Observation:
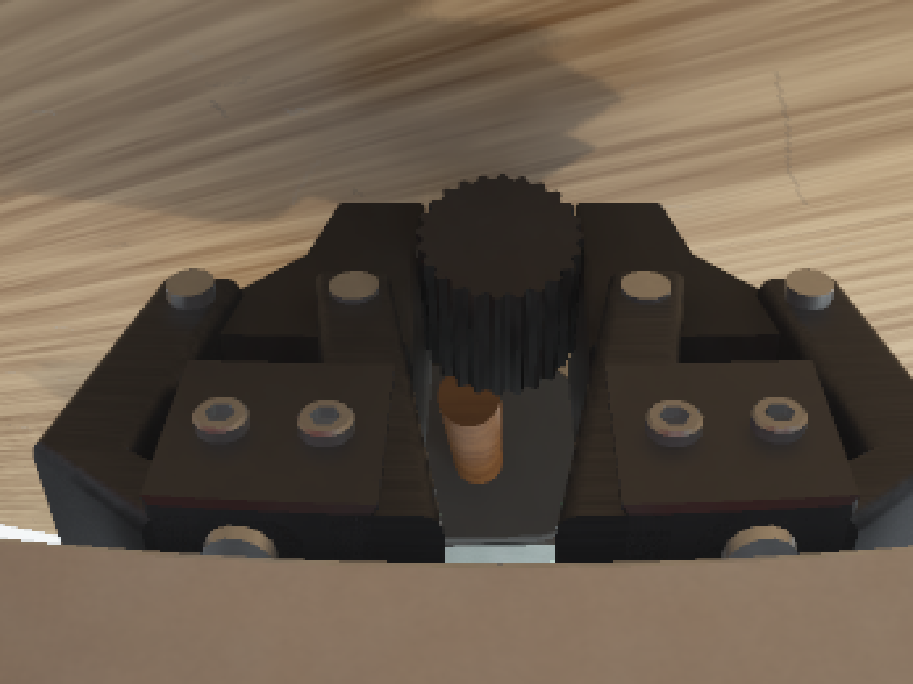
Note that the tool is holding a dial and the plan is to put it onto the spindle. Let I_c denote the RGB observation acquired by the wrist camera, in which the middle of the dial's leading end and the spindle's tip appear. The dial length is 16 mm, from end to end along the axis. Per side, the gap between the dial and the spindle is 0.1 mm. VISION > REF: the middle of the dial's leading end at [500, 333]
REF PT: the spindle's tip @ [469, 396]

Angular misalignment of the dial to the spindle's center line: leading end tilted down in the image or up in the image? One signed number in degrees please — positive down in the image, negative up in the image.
21
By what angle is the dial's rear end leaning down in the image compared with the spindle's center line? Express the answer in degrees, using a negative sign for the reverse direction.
-21
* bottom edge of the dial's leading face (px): [500, 391]
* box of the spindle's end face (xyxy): [438, 366, 500, 426]
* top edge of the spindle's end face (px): [469, 366]
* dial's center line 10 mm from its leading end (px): [500, 272]
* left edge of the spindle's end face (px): [438, 396]
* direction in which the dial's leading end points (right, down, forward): [0.00, 0.73, 0.68]
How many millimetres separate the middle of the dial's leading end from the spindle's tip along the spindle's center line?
Can't tell exactly when looking along the axis: roughly 18 to 34 mm. A side view would settle it.
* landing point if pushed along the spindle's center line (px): [501, 397]
